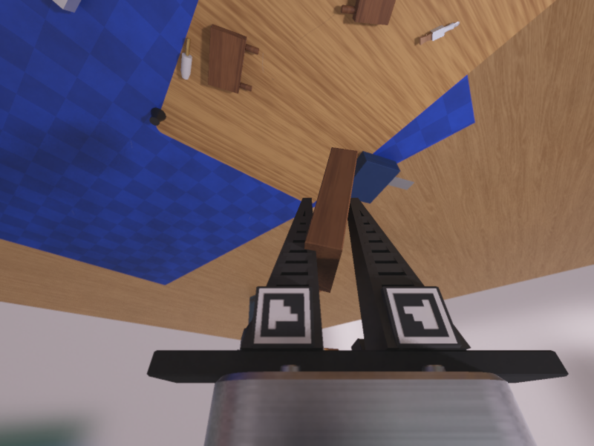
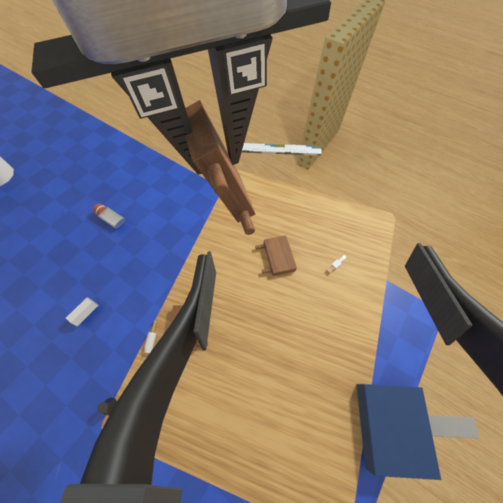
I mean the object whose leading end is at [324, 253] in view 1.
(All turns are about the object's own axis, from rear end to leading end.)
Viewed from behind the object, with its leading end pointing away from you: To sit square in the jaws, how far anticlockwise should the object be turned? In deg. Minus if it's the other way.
15
